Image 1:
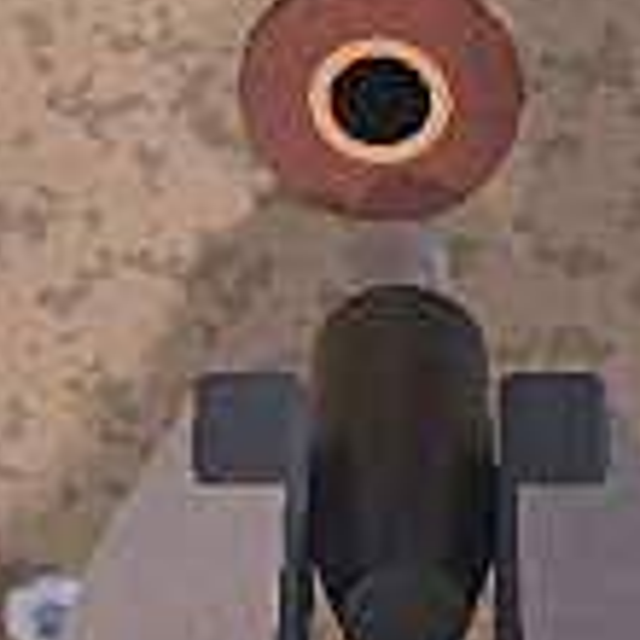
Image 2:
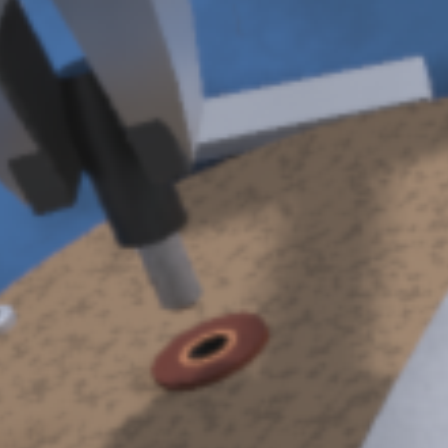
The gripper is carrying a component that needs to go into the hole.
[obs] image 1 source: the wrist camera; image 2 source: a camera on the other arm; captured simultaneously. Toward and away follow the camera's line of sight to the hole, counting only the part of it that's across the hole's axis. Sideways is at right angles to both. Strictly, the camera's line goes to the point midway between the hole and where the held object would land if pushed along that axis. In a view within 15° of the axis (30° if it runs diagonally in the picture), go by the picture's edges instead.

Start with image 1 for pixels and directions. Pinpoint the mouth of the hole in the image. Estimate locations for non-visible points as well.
[379, 101]
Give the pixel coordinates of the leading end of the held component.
[397, 257]
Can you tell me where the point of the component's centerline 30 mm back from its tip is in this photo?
[403, 571]
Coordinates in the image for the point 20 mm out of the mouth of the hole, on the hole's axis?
[357, 291]
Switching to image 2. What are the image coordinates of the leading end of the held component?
[184, 303]
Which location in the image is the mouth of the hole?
[208, 347]
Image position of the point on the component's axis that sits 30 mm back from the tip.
[95, 94]
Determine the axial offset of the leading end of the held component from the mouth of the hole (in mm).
9 mm
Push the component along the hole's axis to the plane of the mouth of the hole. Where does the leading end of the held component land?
[214, 362]
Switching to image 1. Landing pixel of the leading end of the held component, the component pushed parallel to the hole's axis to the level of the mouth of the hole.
[405, 171]
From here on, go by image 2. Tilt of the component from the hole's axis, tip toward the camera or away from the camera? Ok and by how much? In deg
toward, 1°
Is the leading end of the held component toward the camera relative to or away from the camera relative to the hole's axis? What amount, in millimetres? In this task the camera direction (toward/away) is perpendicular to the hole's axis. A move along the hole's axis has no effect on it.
toward, 5 mm
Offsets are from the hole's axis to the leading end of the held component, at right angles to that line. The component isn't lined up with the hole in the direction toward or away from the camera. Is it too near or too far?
Too near
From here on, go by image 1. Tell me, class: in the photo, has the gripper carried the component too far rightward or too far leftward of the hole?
It has carried it too far rightward.
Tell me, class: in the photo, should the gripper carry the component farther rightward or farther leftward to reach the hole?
It should carry it farther leftward.
